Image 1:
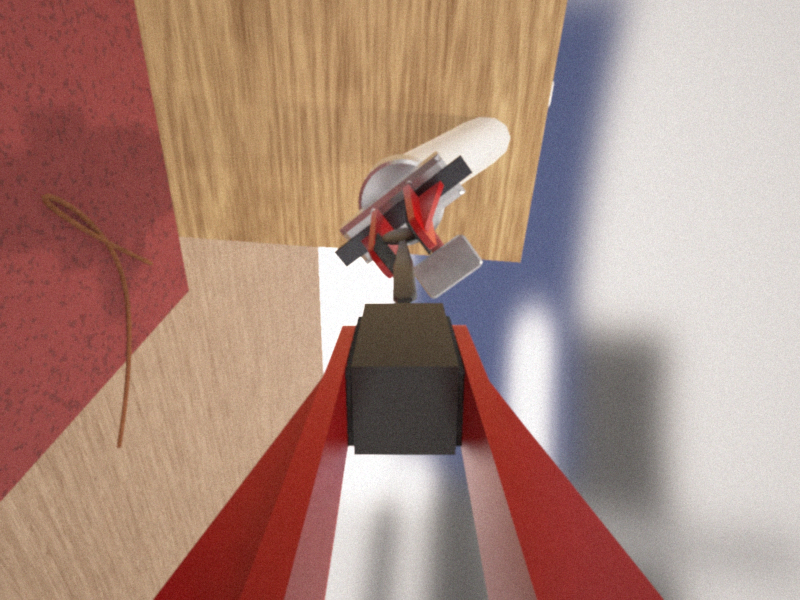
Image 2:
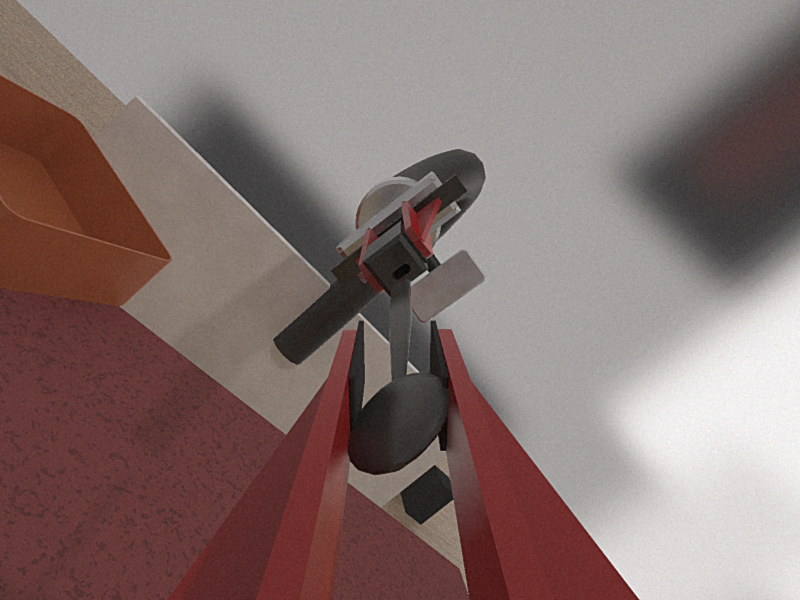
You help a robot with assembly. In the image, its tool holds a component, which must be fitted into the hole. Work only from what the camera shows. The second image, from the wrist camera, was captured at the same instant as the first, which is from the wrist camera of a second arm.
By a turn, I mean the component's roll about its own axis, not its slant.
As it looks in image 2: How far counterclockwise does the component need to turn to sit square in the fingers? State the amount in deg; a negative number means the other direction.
-27.9
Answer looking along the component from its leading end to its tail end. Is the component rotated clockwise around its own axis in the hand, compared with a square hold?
yes
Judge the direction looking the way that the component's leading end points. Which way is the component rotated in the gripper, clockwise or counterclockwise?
counterclockwise
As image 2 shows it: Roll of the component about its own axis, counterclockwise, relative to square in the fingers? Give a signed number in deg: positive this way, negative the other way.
27.9
